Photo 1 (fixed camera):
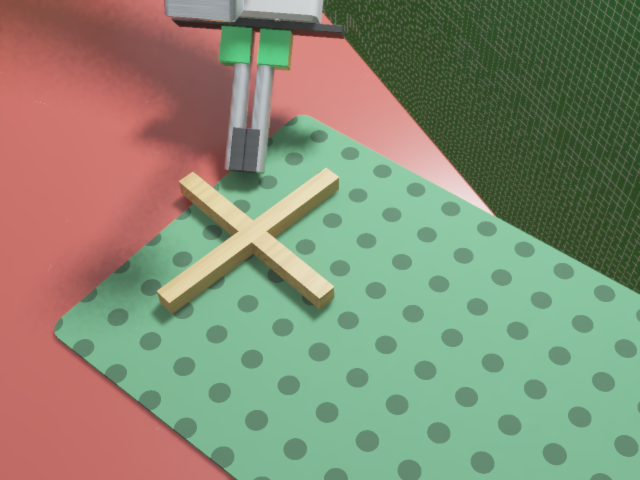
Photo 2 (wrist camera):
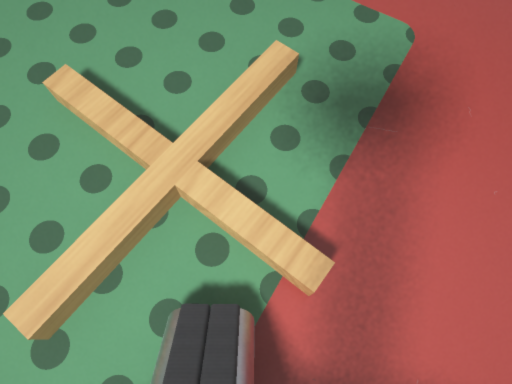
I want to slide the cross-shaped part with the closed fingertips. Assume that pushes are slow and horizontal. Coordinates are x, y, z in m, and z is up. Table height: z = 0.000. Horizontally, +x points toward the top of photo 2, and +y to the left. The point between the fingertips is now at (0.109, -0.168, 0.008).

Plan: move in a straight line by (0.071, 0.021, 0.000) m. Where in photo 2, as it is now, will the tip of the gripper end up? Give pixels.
(172, 151)

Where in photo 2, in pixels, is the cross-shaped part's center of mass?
(177, 170)

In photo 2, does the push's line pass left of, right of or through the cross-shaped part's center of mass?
Through it

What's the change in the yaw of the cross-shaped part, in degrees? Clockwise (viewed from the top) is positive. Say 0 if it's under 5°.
0
